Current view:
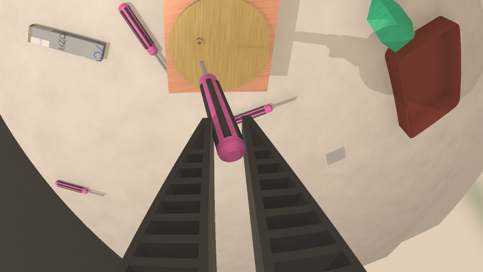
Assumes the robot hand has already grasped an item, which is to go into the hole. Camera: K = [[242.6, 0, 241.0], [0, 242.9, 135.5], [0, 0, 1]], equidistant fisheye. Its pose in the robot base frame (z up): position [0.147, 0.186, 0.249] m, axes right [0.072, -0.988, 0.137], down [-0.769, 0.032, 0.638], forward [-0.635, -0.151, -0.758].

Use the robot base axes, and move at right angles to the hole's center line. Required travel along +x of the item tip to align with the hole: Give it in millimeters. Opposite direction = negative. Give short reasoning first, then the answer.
Move right ≈ -2.2 mm, along [-0.04, -1.00, 0.00]
Move farther from the camera ≈ -2.1 mm, along [-1.00, 0.04, 0.00]
x: -2.2 × -0.04 + -2.1 × -1.0 = 2.2 mm
Answer: 2.2
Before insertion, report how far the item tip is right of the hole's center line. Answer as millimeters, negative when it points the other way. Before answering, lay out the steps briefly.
Tip at (201, 62), hole at (199, 42)
Gap along the axis ≈ 36.8 mm
Pushed straight in, it lands at (201, 45)
Its miss has a component of 2.7 px right
Scale that way ≈ 1.24 px/mm
Offset = 2.7 / 1.24 = 2.2 mm
Answer: 2.2
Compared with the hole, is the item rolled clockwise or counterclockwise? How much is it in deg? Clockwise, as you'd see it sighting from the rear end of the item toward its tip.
Can't tell exactly from this view: probably between 52° clockwise and 13° counterclockwise. I'd look again from closer, or from another side.
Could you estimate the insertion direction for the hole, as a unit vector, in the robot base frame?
[0.00, 0.00, -1.00]
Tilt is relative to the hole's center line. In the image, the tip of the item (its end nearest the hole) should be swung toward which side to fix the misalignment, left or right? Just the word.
right
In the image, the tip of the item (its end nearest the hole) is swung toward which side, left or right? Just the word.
left
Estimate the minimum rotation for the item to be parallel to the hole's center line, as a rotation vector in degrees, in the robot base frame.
[-7, -3, 0]
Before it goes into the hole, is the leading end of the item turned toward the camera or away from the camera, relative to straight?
away
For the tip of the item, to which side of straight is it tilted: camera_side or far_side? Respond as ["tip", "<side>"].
["tip", "far_side"]
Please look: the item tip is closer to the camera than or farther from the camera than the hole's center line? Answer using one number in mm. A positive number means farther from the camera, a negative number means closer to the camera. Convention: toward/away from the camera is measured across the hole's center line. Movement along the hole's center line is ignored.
2.1
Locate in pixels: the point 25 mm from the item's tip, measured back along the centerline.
(206, 76)
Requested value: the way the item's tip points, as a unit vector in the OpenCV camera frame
[-0.25, -0.59, 0.77]
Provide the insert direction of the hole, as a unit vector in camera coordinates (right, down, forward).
[-0.14, -0.64, 0.76]
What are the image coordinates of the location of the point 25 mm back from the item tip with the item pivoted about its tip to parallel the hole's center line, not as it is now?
(201, 78)
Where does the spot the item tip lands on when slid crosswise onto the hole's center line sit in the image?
(198, 59)
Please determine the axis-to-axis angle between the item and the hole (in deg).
7
